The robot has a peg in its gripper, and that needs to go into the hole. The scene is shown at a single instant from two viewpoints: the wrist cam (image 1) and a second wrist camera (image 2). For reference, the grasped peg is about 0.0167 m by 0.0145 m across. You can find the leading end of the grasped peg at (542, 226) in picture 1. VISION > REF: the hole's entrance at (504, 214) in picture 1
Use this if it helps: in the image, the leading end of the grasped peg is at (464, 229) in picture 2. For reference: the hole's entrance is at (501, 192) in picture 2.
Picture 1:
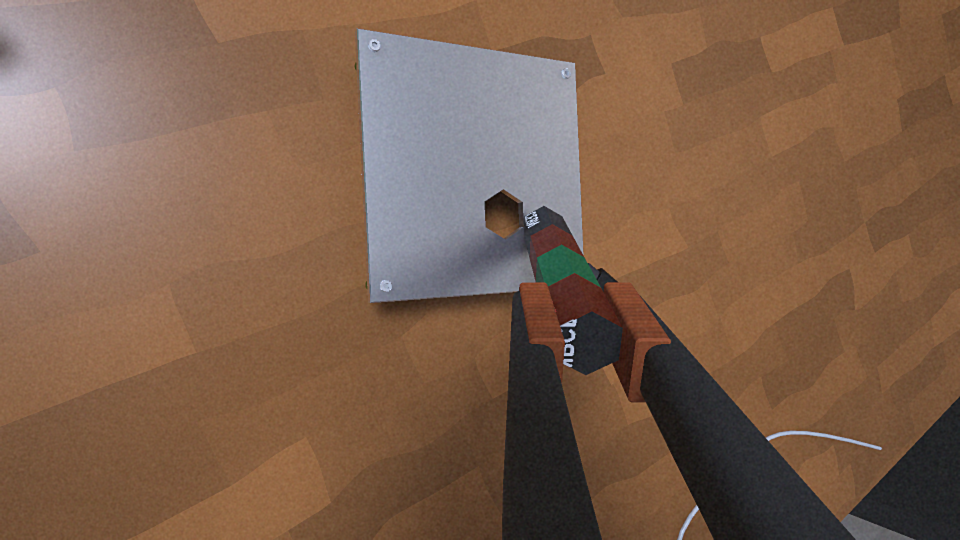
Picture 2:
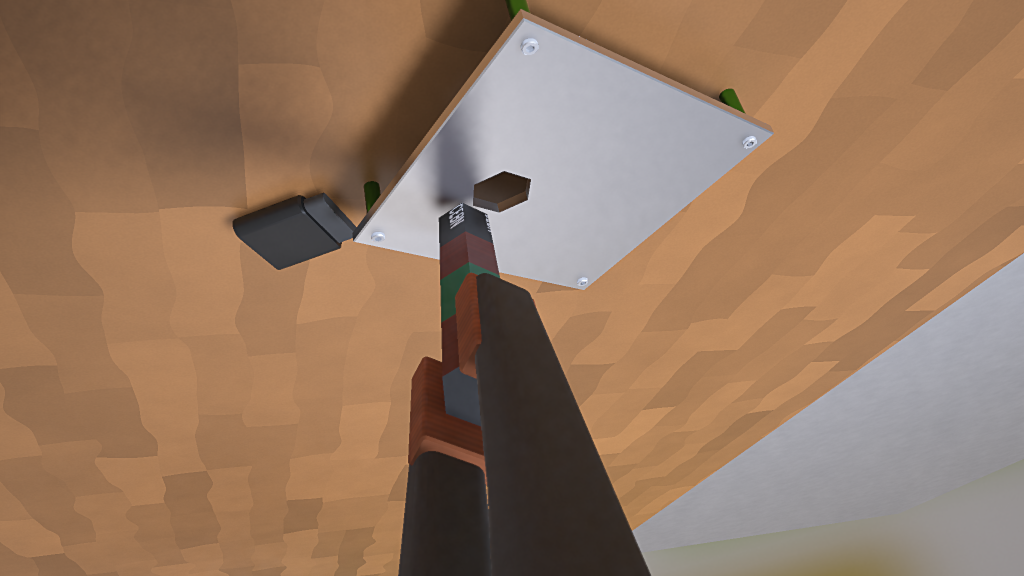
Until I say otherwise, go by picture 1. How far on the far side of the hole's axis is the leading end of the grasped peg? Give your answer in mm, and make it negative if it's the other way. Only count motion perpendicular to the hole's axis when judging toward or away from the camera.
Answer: 13.1
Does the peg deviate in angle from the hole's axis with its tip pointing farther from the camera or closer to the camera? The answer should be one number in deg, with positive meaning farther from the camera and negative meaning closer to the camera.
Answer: 30
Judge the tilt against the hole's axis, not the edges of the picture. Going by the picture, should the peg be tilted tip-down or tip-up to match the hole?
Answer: tip-down
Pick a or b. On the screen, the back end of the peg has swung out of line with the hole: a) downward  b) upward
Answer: a
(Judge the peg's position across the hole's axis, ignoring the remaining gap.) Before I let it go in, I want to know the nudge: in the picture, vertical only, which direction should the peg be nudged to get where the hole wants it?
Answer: Up
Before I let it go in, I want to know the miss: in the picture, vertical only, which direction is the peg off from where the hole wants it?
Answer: Down
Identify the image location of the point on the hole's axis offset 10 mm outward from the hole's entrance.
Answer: (517, 211)
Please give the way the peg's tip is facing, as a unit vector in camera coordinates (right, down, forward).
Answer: [0.00, -0.38, 0.92]
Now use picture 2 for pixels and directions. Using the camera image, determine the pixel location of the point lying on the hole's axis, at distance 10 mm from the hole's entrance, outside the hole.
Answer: (508, 219)
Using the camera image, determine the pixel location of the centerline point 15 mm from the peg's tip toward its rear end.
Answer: (466, 248)
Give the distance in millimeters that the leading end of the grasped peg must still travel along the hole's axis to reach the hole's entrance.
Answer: 4.8 mm
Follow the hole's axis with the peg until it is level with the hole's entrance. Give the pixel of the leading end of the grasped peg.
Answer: (461, 216)
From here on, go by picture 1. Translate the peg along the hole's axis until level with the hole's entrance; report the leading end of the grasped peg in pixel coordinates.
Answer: (536, 227)
